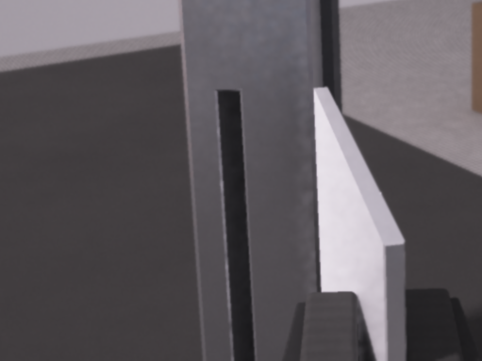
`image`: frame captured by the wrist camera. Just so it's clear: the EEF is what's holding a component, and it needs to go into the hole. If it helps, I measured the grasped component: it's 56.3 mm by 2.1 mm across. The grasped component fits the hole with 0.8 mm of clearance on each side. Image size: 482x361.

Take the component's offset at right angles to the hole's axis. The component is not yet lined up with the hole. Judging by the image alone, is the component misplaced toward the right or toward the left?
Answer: Toward the right
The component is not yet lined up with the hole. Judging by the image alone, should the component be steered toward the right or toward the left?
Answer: Toward the left
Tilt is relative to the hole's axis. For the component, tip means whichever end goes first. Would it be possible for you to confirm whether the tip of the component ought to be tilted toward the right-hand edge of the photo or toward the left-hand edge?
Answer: It ought to be tilted toward the right-hand edge.
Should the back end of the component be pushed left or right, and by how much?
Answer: Left, 10°
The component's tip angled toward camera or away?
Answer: away
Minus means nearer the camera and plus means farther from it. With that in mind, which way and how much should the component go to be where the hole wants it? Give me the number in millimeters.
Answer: +7.1 mm
